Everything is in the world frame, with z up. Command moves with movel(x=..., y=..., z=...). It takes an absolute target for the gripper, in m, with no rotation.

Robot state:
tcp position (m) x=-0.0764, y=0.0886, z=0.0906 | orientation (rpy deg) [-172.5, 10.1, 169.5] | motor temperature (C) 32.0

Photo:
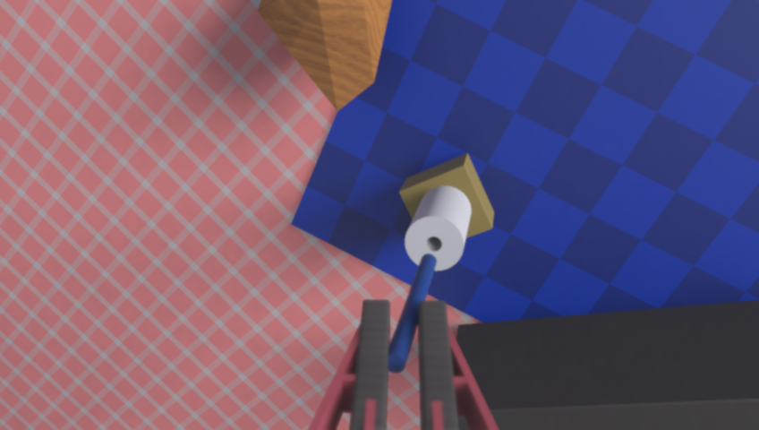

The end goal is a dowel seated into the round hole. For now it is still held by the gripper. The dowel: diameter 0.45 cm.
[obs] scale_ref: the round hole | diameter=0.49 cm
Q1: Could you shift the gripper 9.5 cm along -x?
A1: movel(x=-0.1714, y=0.0886, z=0.0906)
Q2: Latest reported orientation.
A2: [-172.5, 10.1, 169.5]
